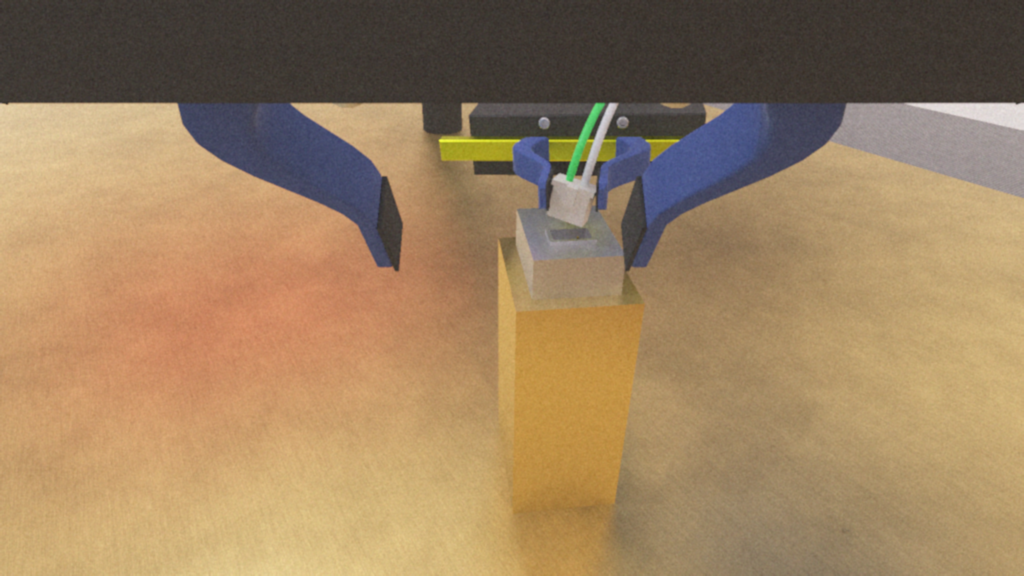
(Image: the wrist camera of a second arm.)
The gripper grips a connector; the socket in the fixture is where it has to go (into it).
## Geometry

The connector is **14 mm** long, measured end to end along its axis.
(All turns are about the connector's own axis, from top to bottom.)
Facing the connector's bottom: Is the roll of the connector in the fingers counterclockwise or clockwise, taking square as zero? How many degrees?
counterclockwise, 11°
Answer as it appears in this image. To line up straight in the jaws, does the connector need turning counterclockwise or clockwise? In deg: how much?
counterclockwise, 11°
